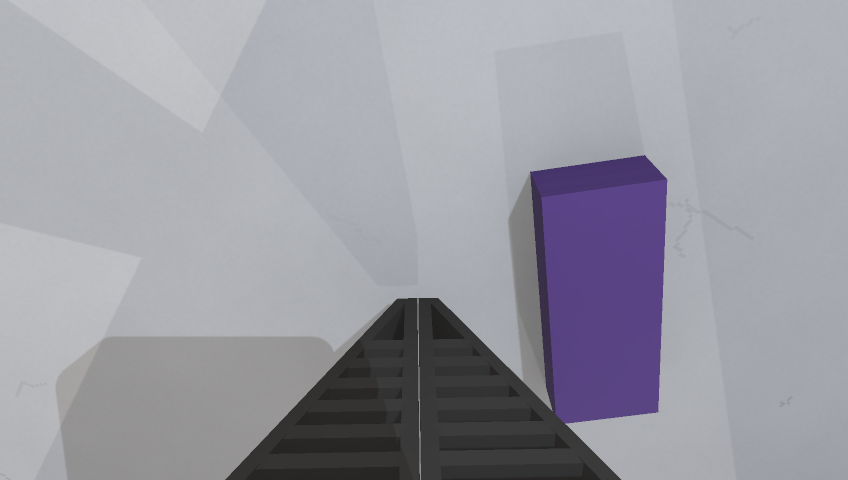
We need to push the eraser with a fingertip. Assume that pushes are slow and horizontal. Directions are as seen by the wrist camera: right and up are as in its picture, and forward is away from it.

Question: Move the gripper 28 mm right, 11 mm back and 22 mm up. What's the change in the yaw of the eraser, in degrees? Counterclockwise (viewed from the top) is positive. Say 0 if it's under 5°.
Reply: -22
